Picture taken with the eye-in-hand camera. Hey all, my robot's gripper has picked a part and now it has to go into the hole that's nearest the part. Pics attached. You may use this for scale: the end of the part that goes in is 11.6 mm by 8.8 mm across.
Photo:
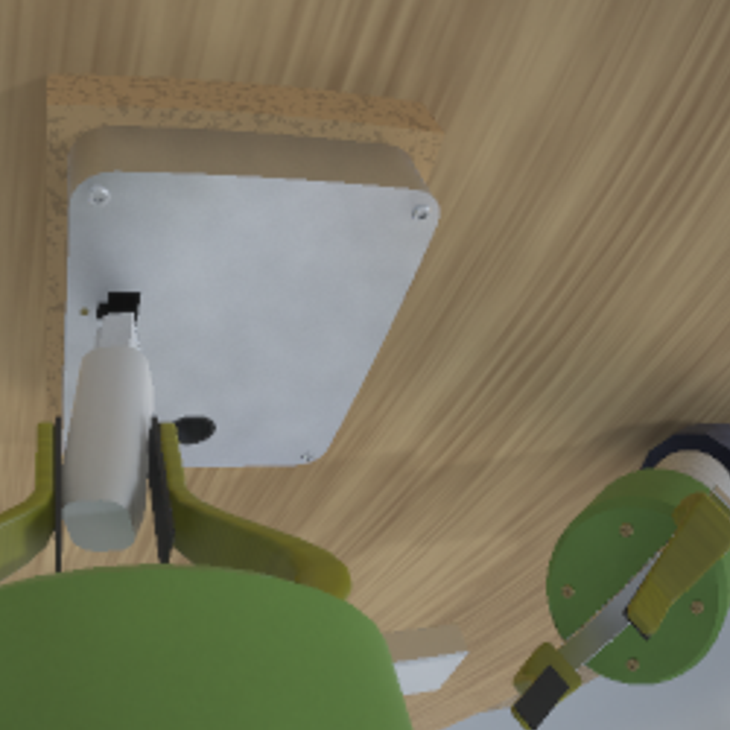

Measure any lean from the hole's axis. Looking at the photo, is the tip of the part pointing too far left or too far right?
It's pointing too far right.

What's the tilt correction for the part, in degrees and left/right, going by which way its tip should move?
7° left

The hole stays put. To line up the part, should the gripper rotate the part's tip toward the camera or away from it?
Rotate the tip 11° toward the camera.

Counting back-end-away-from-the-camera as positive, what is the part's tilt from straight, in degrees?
-11 degrees

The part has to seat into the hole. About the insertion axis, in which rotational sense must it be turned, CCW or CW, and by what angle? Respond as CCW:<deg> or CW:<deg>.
CW:15

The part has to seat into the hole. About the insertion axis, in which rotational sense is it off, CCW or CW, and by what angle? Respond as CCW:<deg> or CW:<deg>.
CCW:15

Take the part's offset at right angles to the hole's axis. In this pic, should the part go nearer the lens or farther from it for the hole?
Nearer
